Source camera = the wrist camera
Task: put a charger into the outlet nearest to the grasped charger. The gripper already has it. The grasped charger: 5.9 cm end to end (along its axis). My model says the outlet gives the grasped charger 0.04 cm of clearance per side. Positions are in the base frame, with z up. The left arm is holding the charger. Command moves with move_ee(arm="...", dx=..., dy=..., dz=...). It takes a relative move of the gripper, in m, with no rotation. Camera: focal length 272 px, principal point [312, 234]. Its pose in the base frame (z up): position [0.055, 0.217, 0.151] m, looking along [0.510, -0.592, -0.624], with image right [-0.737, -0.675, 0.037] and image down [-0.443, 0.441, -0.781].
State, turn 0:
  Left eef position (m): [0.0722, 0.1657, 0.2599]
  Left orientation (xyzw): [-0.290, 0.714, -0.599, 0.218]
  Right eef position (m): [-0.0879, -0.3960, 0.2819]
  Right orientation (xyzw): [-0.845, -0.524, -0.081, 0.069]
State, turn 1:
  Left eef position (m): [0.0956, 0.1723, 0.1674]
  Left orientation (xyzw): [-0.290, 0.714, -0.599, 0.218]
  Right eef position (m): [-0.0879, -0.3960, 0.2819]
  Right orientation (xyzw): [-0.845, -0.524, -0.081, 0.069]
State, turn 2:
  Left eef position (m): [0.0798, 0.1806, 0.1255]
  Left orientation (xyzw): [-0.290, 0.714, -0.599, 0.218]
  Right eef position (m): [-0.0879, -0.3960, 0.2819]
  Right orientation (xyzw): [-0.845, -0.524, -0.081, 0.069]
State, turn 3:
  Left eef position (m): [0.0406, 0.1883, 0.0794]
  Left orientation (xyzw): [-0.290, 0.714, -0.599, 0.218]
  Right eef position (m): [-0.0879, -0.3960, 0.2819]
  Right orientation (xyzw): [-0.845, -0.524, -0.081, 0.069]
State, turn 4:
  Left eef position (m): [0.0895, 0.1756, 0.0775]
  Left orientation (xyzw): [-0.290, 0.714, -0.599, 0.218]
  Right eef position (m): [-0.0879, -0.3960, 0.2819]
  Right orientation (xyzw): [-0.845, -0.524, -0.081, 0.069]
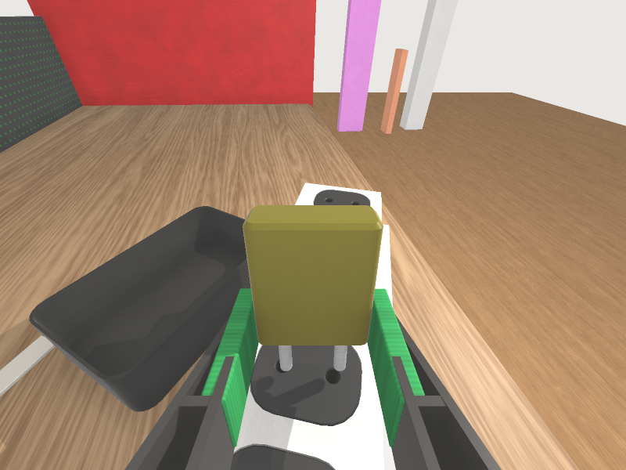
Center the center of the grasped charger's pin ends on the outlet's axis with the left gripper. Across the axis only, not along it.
move_ee(arm="left", dx=0.0020, dy=0.0007, dz=0.0000)
